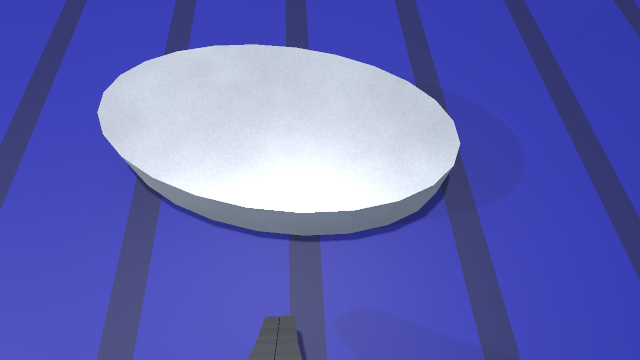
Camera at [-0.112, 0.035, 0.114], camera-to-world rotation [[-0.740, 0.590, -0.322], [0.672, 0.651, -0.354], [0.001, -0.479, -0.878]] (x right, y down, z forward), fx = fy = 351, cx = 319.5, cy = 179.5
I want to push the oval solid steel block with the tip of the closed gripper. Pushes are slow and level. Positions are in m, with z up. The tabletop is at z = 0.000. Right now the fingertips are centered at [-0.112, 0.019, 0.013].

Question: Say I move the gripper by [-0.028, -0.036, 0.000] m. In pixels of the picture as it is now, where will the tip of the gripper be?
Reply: [279, 174]

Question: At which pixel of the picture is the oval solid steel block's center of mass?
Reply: [277, 133]

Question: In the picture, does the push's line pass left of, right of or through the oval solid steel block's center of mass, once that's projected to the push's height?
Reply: Through it

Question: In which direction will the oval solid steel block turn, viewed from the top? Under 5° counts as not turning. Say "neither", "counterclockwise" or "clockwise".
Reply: neither

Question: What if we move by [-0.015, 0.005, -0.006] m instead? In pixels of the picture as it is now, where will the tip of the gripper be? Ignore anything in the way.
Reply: [334, 300]
